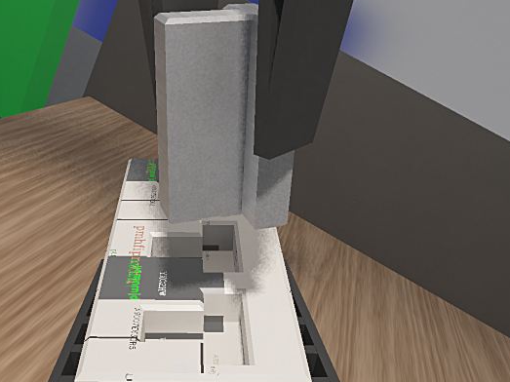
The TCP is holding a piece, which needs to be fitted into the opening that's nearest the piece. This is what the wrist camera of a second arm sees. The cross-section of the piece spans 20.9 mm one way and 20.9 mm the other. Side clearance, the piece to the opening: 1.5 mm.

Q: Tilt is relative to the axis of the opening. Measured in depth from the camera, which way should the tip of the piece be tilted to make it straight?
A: Away from the camera
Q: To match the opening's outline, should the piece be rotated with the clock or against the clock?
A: with
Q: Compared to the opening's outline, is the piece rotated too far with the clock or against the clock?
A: against
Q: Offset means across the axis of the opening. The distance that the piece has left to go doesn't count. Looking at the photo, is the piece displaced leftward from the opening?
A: No
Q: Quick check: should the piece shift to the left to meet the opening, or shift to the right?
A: It should shift to the left.
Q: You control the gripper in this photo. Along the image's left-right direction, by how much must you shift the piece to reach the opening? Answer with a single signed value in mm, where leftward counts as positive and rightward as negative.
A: +4.3 mm
